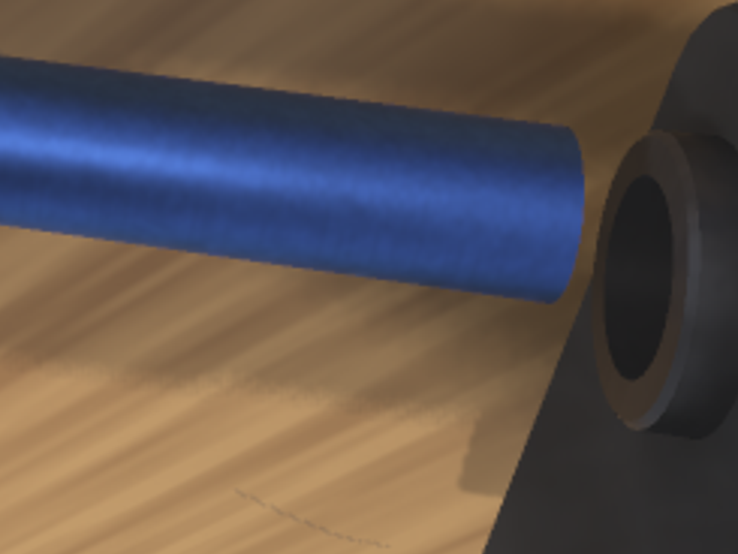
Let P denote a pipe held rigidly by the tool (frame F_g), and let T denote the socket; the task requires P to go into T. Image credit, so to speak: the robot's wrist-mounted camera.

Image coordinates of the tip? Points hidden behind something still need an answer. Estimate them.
(556, 214)

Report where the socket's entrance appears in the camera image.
(636, 276)

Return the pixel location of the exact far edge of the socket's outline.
(604, 271)

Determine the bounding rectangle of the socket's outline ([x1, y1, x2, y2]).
[603, 175, 673, 380]

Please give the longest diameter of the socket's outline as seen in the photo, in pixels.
206 px

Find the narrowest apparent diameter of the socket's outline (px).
68 px

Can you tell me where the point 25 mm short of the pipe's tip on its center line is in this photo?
(89, 151)

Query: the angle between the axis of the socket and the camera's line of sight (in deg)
72.9 deg

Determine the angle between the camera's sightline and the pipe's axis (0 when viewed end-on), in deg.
75.1 deg

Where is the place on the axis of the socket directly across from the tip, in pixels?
(547, 264)

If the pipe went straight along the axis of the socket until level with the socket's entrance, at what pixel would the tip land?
(645, 226)

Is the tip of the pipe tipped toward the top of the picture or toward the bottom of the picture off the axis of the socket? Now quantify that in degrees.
0.0 deg

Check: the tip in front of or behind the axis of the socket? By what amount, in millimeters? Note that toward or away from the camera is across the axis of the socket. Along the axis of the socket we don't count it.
In front, 0.7 mm

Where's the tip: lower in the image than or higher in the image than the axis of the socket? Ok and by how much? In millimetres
Higher, 2.7 mm

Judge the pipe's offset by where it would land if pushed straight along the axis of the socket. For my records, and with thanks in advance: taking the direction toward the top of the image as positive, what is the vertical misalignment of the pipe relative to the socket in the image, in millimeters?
+2.7 mm
